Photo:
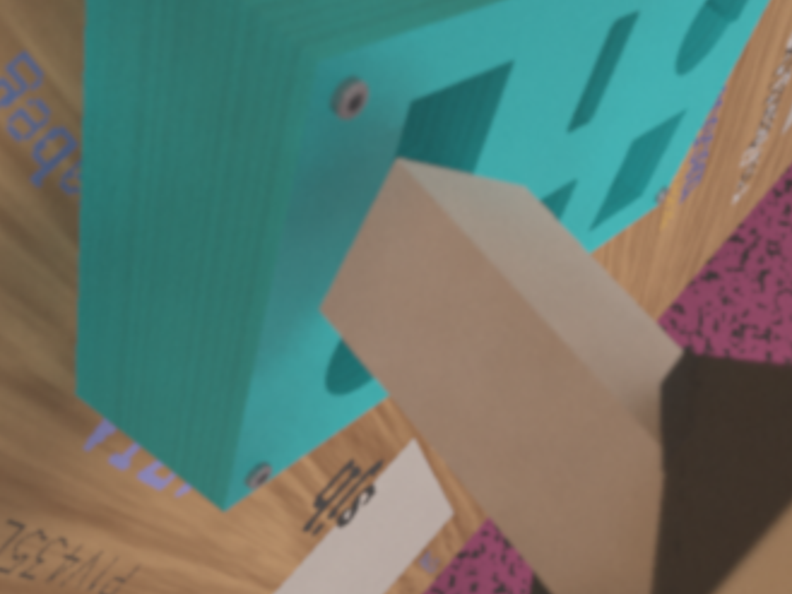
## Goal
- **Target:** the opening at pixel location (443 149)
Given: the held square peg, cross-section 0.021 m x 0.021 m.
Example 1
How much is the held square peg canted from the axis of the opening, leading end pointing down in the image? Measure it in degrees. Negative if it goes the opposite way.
-8

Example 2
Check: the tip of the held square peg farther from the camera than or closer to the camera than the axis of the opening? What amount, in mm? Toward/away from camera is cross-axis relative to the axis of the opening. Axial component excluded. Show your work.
Leading end at (422, 242), opening at (443, 149)
Gap along the axis ≈ 10.1 mm
Pushed straight in, it lands at (357, 190)
Its miss has a component of 44.4 px closer to the camera
Scale that way ≈ 3.44 px/mm
Offset = 44.4 / 3.44 = 12.9 mm
Answer: 12.9 mm closer

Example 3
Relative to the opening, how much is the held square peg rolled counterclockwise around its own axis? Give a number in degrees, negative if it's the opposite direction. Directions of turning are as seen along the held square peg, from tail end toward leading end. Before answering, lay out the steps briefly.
Across its leading end, its midline runs from (387, 305) to (459, 174)
Matched to the opening, that would run from (407, 304) to (439, 174)
So it's rolled about 18° clockwise
Answer: -18

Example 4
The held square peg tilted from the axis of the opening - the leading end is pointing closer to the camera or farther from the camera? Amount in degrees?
17° farther

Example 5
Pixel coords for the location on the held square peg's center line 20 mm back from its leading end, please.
(520, 352)

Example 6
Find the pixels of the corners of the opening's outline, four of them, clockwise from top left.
(410, 101), (515, 58), (468, 187), (370, 240)

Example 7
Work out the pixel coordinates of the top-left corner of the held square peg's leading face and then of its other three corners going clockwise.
(395, 160), (515, 186), (444, 309), (323, 302)

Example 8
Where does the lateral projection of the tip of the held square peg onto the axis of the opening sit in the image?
(502, 196)
